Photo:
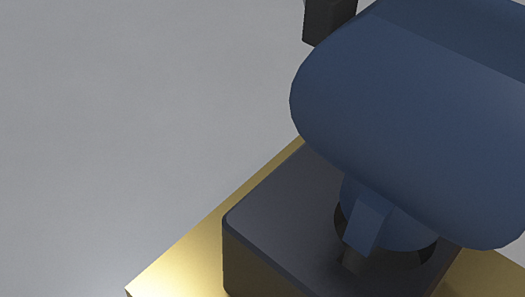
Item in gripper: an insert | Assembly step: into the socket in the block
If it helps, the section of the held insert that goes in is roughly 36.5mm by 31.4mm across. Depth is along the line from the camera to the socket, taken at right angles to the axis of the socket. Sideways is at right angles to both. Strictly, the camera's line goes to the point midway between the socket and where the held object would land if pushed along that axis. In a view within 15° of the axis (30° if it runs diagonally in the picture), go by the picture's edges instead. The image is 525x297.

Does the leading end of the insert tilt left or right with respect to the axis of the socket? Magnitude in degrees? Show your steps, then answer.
Leading end at (389, 207)
50 mm back along its center line: (444, 87)
If it were straight, that would be at (435, 83)
The difference has a component of 9.3 px right
At about 4.54 px/mm, that's 9.3 / 4.54 = 2.0 mm
Its tail end leans asin(2.0 / 50) = 2° that way, so its leading end points left
So: 2 deg left
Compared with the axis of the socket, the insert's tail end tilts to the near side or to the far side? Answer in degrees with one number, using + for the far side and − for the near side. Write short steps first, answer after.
Leading end at (389, 207)
50 mm back along its center line: (444, 87)
If it were straight, that would be at (435, 83)
The difference has a component of 1.2 px to the near side
At about 2.55 px/mm, that's 1.2 / 2.55 = 0.5 mm
Its tail end leans asin(0.5 / 50) = 1° that way, so its leading end points to the far side
So: -1
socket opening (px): (384, 225)
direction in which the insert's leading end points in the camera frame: [-0.01, 0.71, 0.70]
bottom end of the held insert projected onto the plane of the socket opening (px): (383, 224)
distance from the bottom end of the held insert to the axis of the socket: 0.4 mm
